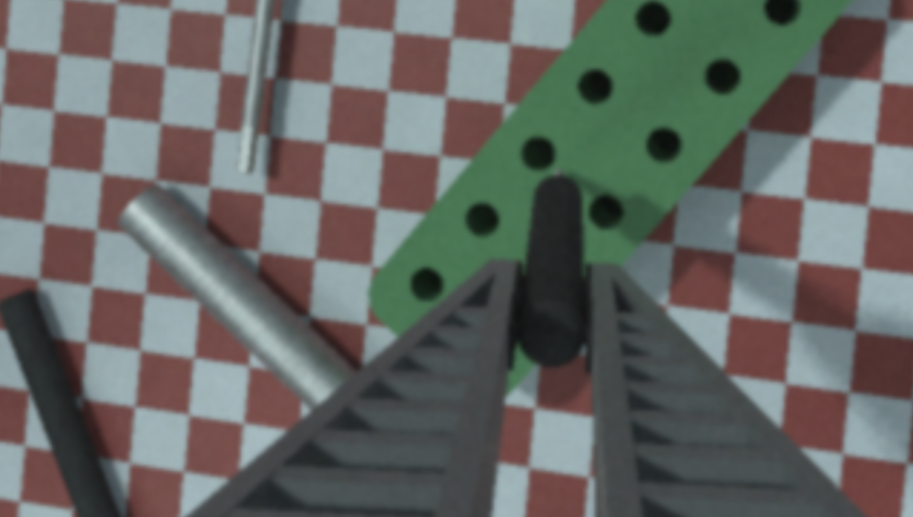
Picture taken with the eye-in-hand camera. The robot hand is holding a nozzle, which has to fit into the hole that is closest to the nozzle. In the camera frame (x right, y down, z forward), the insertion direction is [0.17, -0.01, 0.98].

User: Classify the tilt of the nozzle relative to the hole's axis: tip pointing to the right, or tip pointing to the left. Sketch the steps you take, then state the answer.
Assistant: Tip at (559, 170)
50 mm back along its center line: (556, 234)
If it were straight, that would be at (522, 205)
The difference has a component of 33.0 px to the right
At about 6.25 px/mm, that's 33.0 / 6.25 = 5.3 mm
Its back end leans asin(5.3 / 50) = 6° that way, so its tip points to the left
Answer: Left
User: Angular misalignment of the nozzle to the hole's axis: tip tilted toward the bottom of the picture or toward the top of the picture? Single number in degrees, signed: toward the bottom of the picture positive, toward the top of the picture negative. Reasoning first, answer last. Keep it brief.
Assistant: Tip at (559, 170)
50 mm back along its center line: (556, 234)
If it were straight, that would be at (522, 205)
The difference has a component of 28.6 px toward the bottom of the picture
At about 6.28 px/mm, that's 28.6 / 6.28 = 4.6 mm
Its back end leans asin(4.6 / 50) = 5° that way, so its tip points toward the top of the picture
Answer: -5
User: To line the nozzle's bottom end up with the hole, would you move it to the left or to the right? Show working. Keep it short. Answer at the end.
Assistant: Tip at (559, 170), hole at (538, 153)
Gap along the axis ≈ 3.3 mm
Pushed straight in, it lands at (561, 168)
Its miss has a component of 23.0 px to the right
Scale that way ≈ 5.06 px/mm
Offset = 23.0 / 5.06 = 4.5 mm
Answer: Left
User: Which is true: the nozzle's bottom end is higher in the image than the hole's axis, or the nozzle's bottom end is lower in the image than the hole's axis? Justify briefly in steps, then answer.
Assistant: Tip at (559, 170), hole at (538, 153)
Gap along the axis ≈ 3.3 mm
Pushed straight in, it lands at (561, 168)
Its miss has a component of 14.4 px toward the bottom of the picture
Scale that way ≈ 5.09 px/mm
Offset = 14.4 / 5.09 = 2.8 mm
Answer: Lower
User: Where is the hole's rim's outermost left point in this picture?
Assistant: (520, 153)
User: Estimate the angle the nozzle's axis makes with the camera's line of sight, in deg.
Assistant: 12 degrees
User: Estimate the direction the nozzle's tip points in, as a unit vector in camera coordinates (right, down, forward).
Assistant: [0.07, -0.10, 0.99]
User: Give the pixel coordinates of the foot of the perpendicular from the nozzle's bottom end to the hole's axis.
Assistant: (536, 155)
